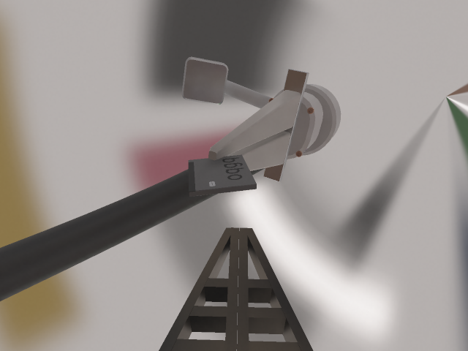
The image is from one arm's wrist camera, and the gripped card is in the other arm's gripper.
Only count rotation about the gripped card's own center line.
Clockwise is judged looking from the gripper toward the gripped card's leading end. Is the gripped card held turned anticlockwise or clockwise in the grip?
Clockwise
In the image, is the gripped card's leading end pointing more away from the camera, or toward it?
Toward
